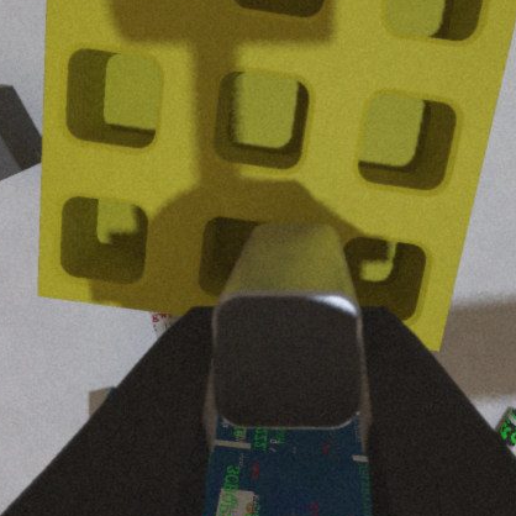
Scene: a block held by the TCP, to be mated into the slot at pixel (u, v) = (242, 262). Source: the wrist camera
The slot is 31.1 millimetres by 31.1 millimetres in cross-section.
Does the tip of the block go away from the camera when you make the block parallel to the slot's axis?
no
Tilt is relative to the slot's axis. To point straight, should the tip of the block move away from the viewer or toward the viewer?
toward
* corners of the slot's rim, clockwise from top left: [204, 215], [290, 228], [278, 307], [195, 296]
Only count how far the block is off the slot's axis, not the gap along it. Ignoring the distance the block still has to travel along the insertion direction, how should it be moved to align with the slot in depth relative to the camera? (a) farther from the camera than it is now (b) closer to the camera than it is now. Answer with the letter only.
a
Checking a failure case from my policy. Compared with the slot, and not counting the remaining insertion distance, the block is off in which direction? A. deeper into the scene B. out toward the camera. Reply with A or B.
B
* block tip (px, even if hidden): [294, 267]
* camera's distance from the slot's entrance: 19.6 cm
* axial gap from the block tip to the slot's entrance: 13.6 mm
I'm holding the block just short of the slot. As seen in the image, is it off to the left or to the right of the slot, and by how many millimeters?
To the right, 18.3 mm
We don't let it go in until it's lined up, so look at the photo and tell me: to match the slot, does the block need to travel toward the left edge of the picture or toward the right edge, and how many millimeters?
Toward the left edge, 18.3 mm
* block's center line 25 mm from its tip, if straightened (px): [293, 296]
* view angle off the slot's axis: 20°
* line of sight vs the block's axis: 16°
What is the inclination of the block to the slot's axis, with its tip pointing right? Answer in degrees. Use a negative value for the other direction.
1
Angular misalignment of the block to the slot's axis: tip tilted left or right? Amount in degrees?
1° right
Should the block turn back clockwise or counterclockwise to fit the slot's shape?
clockwise
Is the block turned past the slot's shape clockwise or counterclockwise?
counterclockwise
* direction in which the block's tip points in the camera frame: [0.01, -0.17, 0.99]
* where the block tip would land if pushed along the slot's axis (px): [294, 254]
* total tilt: 4°
